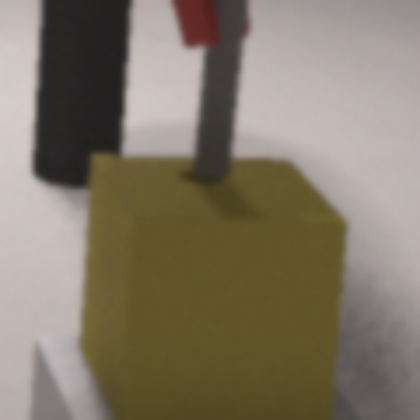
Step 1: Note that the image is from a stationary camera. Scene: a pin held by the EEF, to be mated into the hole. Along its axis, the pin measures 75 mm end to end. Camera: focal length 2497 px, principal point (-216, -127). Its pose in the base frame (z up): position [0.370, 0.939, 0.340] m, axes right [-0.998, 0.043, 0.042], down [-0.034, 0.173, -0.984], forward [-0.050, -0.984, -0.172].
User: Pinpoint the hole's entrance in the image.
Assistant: (199, 176)

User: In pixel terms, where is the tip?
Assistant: (210, 177)

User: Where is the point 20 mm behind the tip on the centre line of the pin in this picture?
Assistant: (217, 106)

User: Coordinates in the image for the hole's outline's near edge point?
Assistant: (199, 182)

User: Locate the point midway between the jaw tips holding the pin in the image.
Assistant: (217, 43)

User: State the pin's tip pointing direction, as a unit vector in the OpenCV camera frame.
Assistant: [-0.05, 0.96, 0.28]

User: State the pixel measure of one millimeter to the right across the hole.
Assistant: 3.8

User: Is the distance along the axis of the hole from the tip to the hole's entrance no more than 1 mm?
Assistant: yes

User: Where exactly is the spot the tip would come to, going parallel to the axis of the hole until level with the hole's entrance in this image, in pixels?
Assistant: (210, 179)

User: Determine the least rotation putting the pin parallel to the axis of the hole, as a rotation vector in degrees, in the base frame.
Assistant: [6, 0, 0]

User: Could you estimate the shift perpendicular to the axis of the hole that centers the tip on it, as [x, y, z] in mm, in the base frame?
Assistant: [2.4, -2.3, 0.0]

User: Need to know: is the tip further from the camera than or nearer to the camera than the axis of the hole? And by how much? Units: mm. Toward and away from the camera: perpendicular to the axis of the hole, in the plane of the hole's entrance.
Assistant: Hard to tell from this view: probably between 13 mm nearer and 2 mm further. A closer look or another angle would help.

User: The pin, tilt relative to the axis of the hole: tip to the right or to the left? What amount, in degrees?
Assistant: 1 degree left

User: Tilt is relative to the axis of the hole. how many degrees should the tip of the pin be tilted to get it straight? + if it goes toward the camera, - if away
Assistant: +6°

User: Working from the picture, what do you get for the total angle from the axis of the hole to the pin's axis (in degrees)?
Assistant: 6
